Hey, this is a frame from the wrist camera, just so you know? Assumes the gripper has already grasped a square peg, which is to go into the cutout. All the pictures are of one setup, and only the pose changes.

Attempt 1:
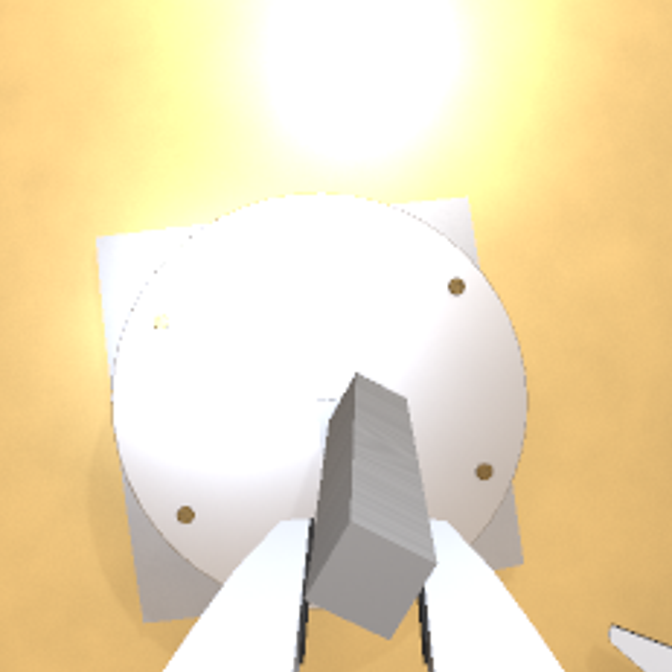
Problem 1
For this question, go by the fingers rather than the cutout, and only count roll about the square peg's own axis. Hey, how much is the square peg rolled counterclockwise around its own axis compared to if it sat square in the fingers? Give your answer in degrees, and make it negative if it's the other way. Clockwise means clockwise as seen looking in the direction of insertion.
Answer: -28.5
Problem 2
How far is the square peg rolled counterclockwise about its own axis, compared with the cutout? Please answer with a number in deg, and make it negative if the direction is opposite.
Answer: -35.4
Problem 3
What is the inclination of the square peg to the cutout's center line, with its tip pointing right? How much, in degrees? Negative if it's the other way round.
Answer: 8.0
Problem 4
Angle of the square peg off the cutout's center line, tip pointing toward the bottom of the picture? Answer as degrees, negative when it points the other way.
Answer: -16.2
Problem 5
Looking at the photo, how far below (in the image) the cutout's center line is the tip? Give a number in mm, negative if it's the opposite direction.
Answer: -2.9
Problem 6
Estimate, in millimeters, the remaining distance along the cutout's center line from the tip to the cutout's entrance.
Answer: Hard to tell from nearly end-on: about 2 to 26 mm. A look from the side would settle it.

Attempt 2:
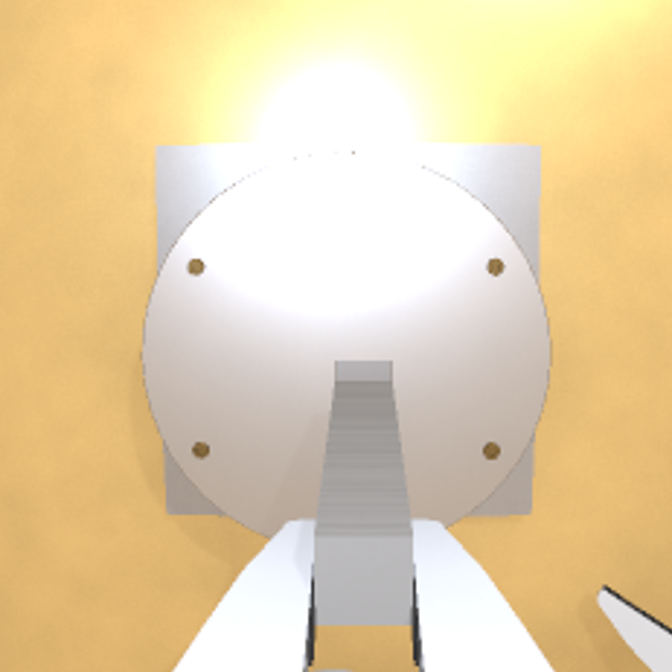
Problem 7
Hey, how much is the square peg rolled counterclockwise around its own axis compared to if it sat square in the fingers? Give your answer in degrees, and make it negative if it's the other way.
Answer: 0.0
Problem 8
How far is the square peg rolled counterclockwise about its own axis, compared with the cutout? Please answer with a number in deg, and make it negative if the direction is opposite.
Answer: 0.0
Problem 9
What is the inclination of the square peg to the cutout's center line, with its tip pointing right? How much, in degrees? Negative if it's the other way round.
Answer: 0.0
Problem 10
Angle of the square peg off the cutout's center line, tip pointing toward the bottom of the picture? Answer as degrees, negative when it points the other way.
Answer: 0.0
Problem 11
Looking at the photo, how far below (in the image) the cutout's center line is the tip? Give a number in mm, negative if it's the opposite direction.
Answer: 0.0
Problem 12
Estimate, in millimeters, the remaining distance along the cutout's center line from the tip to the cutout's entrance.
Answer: Hard to tell from nearly end-on: about 7 to 32 mm. A look from the side would settle it.
